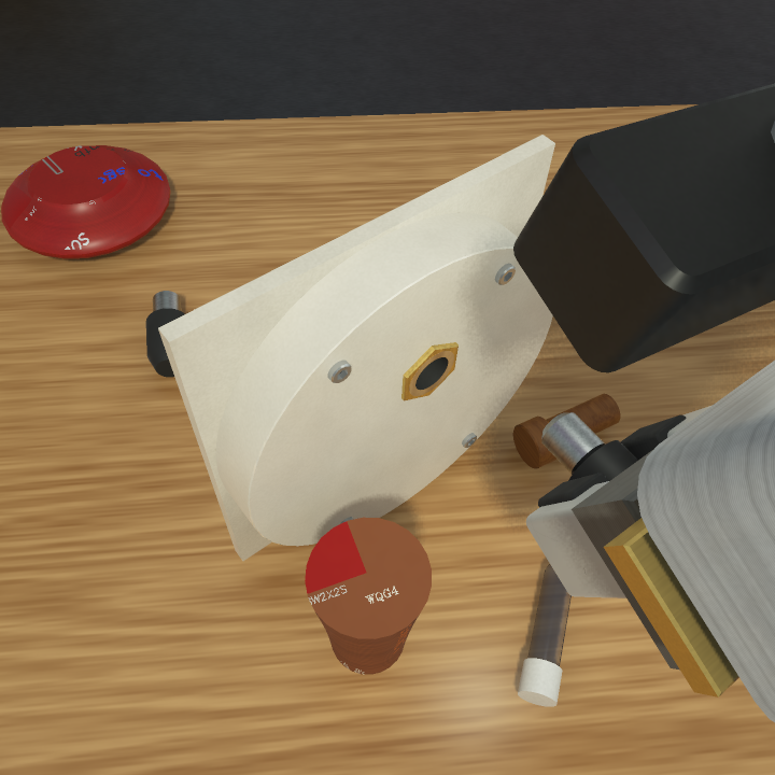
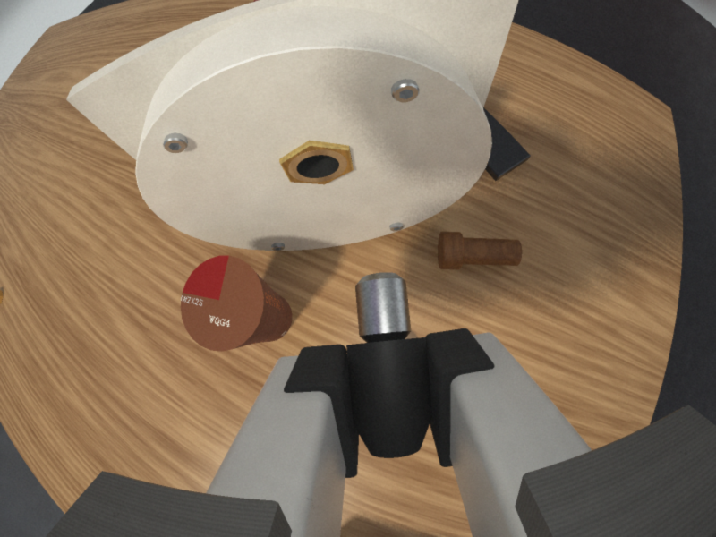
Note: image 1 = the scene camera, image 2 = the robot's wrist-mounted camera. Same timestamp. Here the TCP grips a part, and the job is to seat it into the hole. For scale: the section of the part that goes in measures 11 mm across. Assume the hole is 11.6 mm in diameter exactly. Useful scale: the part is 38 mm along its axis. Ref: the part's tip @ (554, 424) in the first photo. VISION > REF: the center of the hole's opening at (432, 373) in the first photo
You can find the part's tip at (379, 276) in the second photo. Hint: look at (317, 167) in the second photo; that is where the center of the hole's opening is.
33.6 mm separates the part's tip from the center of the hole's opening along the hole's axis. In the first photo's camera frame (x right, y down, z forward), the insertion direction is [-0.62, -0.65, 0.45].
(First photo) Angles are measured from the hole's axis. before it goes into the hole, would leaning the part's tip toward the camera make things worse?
no
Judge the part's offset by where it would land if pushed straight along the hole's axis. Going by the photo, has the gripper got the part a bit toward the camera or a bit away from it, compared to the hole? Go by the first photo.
A bit away from the camera, 1.0 mm.
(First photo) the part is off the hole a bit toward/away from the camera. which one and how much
away, 1.0 mm
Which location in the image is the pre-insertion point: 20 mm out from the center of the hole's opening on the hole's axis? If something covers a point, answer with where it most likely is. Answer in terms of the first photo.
(481, 422)
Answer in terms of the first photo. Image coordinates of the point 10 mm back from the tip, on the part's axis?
(581, 452)
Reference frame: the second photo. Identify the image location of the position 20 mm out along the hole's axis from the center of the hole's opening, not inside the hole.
(325, 235)
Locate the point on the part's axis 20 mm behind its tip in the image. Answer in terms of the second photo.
(388, 370)
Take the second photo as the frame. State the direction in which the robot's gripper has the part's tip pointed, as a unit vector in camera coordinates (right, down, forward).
[-0.08, -0.97, 0.24]
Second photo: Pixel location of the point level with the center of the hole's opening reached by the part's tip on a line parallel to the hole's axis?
(357, 148)
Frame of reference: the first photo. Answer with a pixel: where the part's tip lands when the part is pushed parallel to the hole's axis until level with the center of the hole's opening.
(465, 341)
